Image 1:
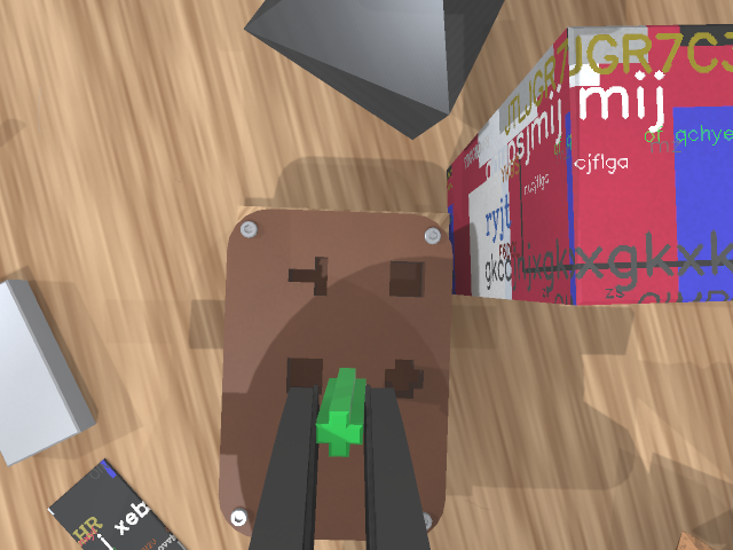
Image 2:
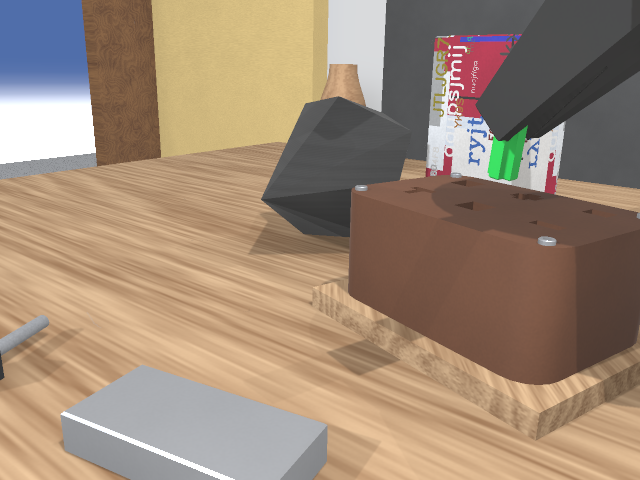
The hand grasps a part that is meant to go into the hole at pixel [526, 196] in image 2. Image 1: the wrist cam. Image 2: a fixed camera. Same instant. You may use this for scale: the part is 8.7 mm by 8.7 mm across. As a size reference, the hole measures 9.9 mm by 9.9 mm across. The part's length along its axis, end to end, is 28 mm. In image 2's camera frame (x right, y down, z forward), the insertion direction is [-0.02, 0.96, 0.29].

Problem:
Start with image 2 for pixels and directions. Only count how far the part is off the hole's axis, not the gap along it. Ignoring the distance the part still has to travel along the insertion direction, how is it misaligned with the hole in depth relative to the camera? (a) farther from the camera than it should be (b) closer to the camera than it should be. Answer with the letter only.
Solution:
b
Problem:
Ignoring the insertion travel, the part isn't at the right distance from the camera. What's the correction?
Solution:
Move it farther from the camera.
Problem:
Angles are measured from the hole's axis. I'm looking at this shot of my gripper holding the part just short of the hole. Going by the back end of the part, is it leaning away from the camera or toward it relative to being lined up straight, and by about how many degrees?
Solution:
Toward the camera, 7°
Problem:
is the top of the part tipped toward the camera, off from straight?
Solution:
yes
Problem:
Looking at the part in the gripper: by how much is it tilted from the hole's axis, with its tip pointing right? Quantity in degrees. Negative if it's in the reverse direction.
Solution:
-4
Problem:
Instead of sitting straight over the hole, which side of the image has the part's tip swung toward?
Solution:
Left
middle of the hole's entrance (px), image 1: (404, 378)
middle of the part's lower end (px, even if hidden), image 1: (347, 385)
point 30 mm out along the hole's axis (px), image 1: (421, 408)
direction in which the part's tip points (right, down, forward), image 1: [0.03, -0.12, 0.99]
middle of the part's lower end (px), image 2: (501, 177)
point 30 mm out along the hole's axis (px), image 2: (538, 103)
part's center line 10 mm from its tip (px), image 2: (507, 145)
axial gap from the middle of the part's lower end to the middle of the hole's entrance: 8 mm
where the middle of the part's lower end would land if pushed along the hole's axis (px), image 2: (499, 202)
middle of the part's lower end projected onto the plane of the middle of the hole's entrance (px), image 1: (347, 378)
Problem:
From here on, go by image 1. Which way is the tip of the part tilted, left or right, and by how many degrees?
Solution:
Right, 3 degrees
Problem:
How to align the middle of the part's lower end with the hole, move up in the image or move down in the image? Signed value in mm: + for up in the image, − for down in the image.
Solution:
0
